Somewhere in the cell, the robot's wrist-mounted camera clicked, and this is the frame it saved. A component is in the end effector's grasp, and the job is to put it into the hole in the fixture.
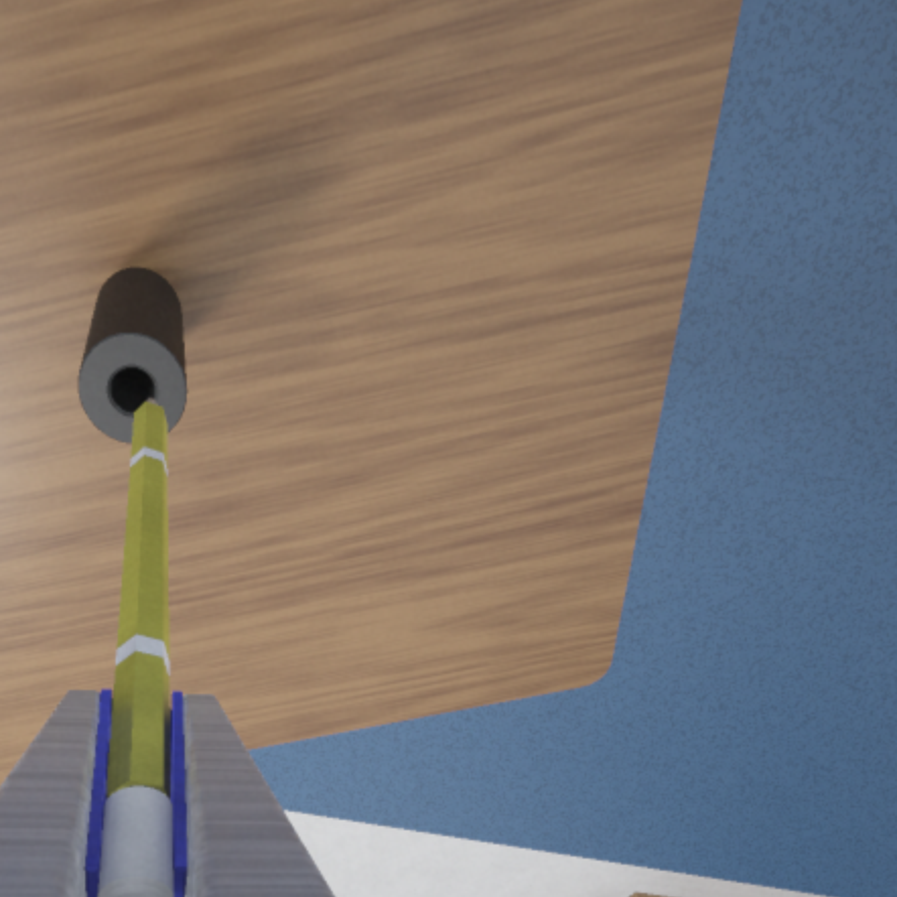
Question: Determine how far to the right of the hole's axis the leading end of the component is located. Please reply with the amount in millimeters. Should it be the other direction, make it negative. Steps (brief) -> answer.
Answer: Leading end at (151, 398), hole at (132, 391)
Gap along the axis ≈ 10.2 mm
Pushed straight in, it lands at (151, 382)
Its miss has a component of 18.3 px right
Scale that way ≈ 4.22 px/mm
Offset = 18.3 / 4.22 = 4.3 mm
So: 4.3
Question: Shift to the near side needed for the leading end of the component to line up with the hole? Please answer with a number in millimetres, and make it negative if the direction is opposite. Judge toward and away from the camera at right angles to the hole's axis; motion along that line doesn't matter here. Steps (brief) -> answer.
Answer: Leading end at (151, 398), hole at (132, 391)
Gap along the axis ≈ 10.2 mm
Pushed straight in, it lands at (151, 382)
Its miss has a component of 11.0 px to the near side
Scale that way ≈ 4.27 px/mm
Offset = 11.0 / 4.27 = 2.6 mm
So: -2.6
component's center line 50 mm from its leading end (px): (148, 500)
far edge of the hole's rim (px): (131, 414)
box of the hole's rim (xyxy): [110, 368, 155, 414]
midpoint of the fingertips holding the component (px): (141, 712)
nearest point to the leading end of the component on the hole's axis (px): (131, 407)
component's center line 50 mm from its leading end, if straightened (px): (148, 500)
